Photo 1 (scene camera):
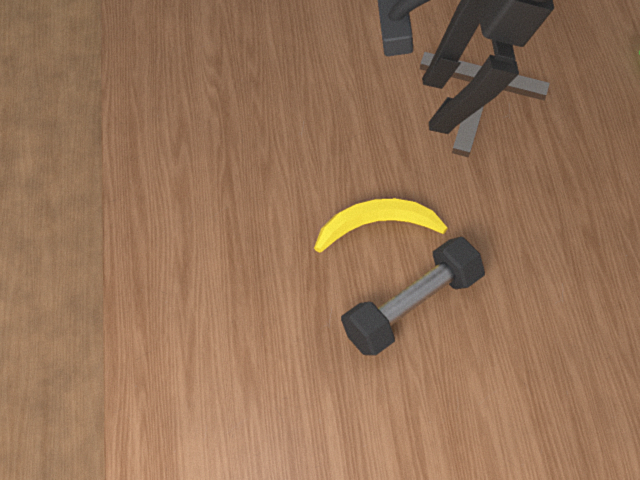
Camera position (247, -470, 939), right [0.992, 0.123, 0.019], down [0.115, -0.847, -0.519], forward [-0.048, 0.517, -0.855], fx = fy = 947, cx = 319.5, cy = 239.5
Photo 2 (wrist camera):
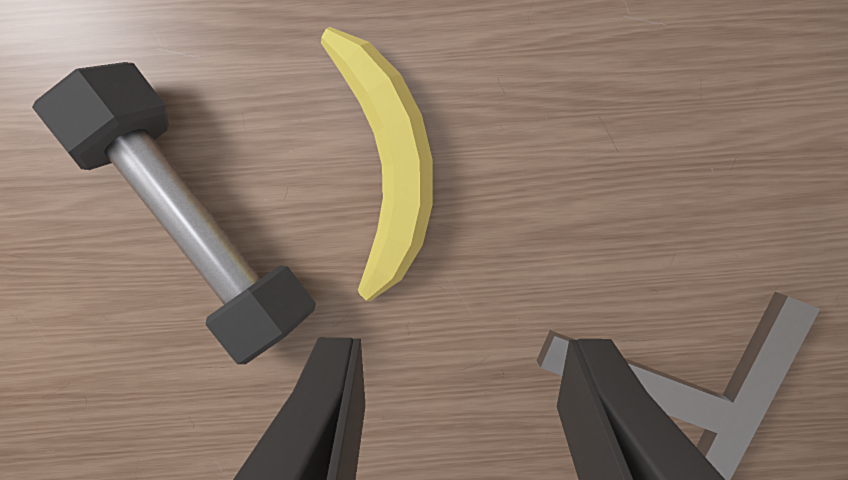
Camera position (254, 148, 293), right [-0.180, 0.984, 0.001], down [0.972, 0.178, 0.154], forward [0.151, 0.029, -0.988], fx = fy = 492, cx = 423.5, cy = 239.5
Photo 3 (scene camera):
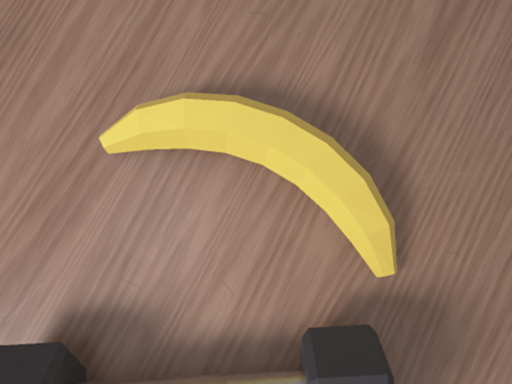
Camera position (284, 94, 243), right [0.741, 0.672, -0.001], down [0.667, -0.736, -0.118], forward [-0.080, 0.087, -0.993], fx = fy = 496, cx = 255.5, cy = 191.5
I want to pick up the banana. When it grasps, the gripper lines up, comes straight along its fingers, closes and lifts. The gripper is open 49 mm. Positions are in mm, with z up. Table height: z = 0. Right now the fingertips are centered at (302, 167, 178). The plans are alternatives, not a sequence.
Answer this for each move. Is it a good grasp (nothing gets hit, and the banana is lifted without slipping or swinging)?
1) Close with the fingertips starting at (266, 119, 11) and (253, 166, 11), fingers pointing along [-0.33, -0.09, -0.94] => Yes.
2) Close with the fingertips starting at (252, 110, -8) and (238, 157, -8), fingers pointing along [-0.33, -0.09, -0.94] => No.
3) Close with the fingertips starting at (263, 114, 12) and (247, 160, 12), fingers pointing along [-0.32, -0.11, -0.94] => Yes.
